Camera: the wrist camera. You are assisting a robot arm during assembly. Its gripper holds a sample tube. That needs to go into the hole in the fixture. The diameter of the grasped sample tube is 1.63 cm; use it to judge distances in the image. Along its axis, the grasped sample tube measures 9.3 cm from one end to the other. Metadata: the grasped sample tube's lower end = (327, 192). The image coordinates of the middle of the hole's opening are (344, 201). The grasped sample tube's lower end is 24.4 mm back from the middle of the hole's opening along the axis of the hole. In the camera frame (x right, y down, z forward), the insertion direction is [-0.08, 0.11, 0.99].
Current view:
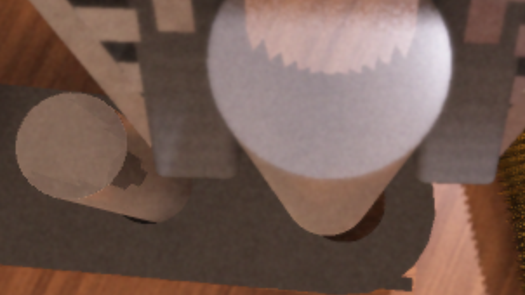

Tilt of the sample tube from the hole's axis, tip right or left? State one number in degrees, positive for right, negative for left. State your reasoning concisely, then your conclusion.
Tip at (327, 192)
50 mm back along its center line: (328, 153)
If it were straight, that would be at (328, 154)
The difference has a component of 0.2 px left
At about 8.12 px/mm, that's 0.2 / 8.12 = 0.0 mm
Its tail end leans asin(0.0 / 50) = 0° that way
Answer: 0
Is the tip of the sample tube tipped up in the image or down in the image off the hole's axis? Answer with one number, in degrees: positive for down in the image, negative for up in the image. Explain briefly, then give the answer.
Tip at (327, 192)
50 mm back along its center line: (328, 153)
If it were straight, that would be at (328, 154)
The difference has a component of 0.8 px up in the image
At about 8.0 px/mm, that's 0.8 / 8.0 = 0.1 mm
Its tail end leans asin(0.1 / 50) = 0° that way
Answer: 0
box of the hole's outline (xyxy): [303, 160, 385, 242]
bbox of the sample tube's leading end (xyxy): [288, 154, 366, 231]
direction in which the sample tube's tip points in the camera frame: [-0.08, 0.12, 0.99]
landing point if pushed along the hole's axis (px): (327, 203)
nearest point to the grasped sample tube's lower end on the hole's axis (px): (347, 190)
